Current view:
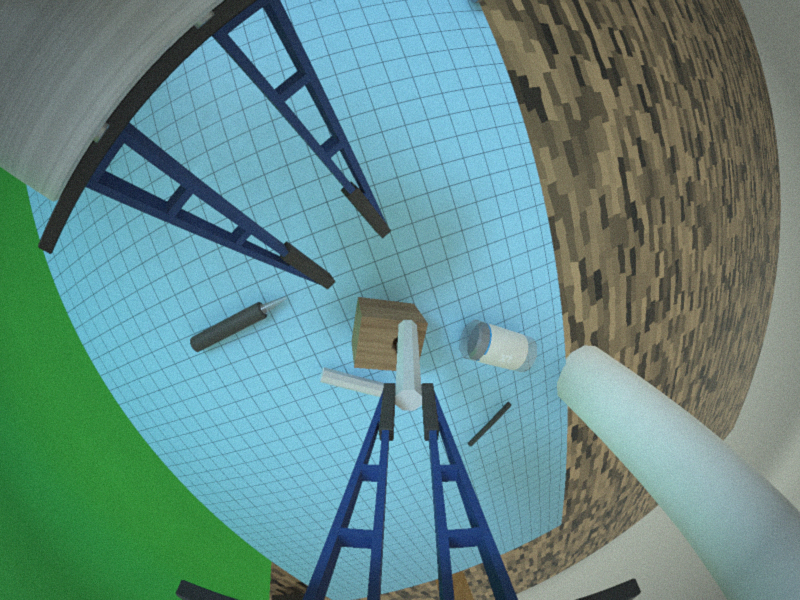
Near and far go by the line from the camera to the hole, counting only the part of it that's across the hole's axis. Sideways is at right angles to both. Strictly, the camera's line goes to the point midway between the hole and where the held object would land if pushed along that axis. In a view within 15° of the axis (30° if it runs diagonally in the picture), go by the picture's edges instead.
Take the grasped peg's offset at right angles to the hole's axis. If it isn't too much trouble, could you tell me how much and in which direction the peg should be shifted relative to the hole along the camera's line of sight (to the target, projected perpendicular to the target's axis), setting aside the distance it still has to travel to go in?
11.5 mm away from the camera
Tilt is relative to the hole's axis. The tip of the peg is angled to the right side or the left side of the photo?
It is angled to the right side.
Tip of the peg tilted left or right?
Right
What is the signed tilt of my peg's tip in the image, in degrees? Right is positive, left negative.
11°
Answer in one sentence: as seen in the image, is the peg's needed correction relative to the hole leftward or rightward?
Its needed correction is leftward.
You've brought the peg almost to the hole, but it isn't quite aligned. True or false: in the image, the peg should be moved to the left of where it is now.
True
